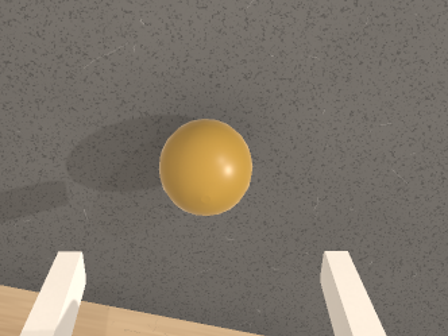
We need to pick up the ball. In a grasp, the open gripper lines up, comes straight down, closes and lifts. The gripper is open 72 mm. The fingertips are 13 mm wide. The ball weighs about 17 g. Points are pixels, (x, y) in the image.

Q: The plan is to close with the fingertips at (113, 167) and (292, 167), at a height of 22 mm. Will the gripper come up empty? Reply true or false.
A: false
